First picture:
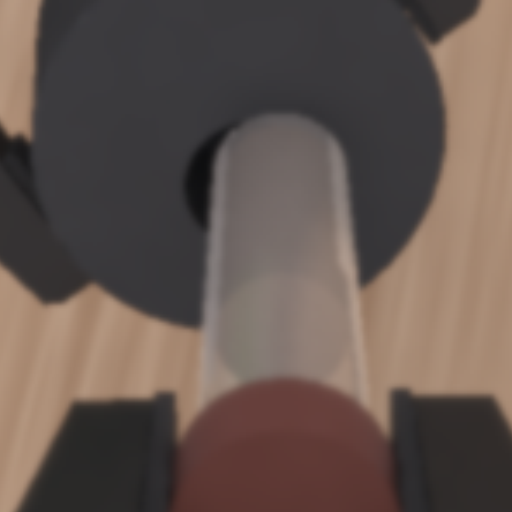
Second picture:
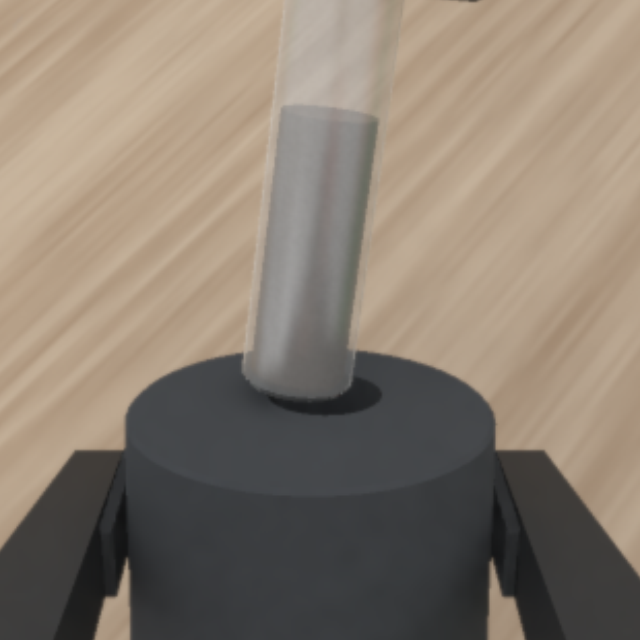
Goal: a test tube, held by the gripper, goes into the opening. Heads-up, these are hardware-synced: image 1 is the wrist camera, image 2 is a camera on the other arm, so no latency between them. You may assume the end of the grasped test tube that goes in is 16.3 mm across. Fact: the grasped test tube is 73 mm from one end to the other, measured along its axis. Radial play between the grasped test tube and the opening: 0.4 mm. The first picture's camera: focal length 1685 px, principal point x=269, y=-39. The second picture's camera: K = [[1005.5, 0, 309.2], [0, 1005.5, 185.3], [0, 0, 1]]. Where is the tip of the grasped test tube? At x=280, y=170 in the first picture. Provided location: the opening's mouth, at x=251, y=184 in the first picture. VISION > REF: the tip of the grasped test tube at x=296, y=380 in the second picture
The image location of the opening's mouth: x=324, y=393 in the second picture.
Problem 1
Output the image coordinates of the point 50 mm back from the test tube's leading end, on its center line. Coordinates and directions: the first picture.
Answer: x=283, y=386
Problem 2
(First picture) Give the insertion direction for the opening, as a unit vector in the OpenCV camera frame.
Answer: [-0.12, -0.26, 0.96]
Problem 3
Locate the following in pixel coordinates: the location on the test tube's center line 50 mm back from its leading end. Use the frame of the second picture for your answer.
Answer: x=338, y=43
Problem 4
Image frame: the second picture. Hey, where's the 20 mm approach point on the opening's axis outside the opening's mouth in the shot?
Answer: x=325, y=262
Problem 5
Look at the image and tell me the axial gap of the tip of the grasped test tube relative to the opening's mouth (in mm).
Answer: 1.9 mm
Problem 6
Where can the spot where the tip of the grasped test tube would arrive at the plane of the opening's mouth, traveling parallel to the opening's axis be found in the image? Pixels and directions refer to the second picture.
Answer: x=296, y=393
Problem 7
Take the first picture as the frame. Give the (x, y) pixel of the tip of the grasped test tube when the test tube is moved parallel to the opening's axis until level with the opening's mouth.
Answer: x=278, y=164
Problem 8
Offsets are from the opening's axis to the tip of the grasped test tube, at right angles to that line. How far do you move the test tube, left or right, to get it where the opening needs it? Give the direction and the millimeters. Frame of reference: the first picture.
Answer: 4.0 mm left
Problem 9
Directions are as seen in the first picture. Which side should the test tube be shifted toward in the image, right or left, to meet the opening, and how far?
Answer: Left, 4.0 mm
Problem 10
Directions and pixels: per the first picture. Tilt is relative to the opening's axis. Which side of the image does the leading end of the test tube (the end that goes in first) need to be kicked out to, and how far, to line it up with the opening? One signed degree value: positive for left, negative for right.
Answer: 7.1°
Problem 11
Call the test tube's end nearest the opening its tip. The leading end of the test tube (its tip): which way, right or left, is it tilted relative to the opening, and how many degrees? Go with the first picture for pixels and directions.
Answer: Right, 7.1°
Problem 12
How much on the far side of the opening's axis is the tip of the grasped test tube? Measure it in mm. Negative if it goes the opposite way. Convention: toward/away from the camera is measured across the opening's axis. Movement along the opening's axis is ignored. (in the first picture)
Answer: -1.4
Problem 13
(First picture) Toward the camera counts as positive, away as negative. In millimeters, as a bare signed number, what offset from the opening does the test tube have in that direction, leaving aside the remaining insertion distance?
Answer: 1.4
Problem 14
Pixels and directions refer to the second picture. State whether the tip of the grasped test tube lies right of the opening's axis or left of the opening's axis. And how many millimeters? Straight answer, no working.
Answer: left, 4.2 mm
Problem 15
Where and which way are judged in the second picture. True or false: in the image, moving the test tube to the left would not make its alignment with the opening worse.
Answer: False
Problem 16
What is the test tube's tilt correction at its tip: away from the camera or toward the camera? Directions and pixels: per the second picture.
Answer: The tip needs 2.2° toward the camera.
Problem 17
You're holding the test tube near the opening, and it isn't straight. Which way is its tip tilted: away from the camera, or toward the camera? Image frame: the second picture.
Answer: away
